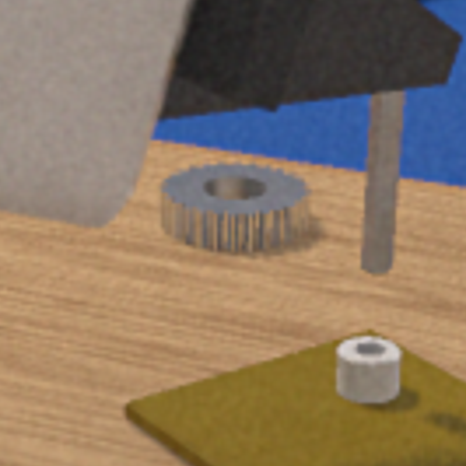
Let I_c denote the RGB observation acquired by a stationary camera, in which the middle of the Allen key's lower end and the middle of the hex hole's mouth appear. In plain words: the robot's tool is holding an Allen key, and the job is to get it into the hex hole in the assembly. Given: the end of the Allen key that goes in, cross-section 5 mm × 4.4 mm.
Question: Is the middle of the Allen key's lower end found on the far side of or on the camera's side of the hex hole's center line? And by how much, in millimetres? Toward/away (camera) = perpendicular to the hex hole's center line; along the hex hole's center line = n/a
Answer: far side, 0.1 mm
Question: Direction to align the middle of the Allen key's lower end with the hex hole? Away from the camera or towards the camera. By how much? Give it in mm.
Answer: towards, 0.1 mm
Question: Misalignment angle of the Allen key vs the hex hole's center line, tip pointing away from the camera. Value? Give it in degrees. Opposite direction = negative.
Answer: +0.1
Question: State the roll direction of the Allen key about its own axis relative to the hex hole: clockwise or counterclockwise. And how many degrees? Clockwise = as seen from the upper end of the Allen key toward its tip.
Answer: Hard to tell from this view: somewhere between 28.0° clockwise and 22.0° counterclockwise. I'd look again from closer, or from another side.
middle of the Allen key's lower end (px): [376, 269]
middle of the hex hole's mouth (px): [369, 349]
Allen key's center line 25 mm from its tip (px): [386, 113]
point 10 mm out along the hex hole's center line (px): [373, 291]
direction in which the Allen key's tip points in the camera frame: [-0.02, 0.89, 0.46]
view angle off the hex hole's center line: 64.7°
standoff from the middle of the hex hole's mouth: 13.6 mm
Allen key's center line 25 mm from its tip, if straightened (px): [386, 113]
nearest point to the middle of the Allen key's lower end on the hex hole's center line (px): [374, 269]
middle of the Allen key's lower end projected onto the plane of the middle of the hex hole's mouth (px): [371, 349]
